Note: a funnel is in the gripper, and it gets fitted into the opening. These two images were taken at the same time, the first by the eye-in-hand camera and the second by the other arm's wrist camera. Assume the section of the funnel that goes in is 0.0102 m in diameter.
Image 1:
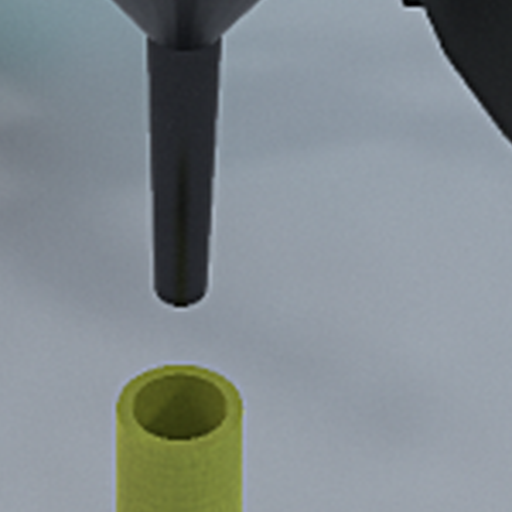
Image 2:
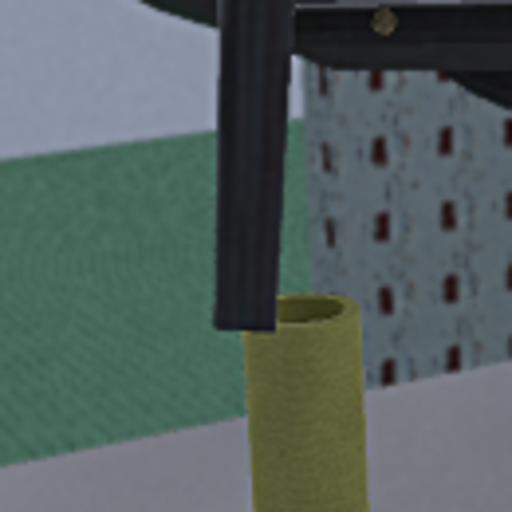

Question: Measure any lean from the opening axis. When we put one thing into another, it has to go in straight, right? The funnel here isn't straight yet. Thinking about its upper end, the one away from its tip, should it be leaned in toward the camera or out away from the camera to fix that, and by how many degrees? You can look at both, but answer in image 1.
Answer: Out away from the camera, 16 degrees.
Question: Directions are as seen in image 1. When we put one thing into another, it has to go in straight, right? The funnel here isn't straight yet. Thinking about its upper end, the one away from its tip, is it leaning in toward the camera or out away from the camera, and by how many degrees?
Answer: In toward the camera, 16 degrees.
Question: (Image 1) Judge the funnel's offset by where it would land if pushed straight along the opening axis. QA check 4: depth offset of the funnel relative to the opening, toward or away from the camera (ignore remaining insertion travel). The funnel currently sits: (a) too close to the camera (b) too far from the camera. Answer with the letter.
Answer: b
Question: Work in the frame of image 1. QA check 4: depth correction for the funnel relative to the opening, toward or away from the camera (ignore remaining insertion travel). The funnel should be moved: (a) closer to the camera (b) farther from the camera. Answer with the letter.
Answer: a
